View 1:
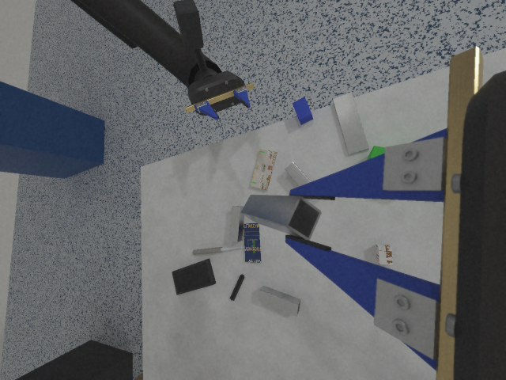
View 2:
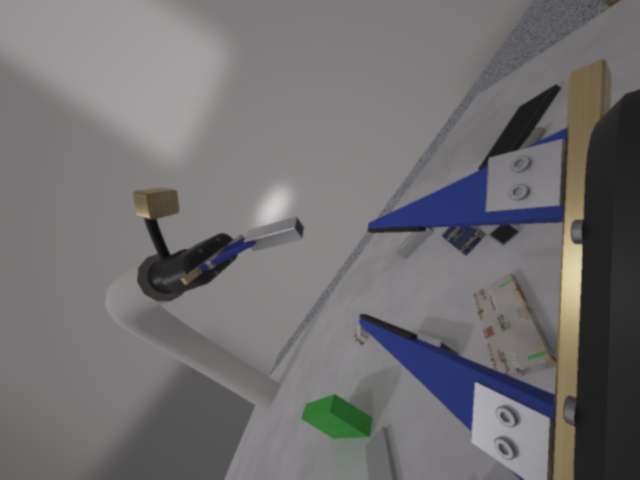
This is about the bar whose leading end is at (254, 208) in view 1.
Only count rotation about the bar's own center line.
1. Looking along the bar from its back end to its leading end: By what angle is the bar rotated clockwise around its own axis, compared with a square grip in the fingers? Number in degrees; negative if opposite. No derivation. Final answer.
25

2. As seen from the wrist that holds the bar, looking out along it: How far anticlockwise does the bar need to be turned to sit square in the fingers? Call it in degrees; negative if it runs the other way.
25

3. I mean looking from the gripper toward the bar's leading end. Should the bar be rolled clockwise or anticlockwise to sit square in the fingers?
Anticlockwise

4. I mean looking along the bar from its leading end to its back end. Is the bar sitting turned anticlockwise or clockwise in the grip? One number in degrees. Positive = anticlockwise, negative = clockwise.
25
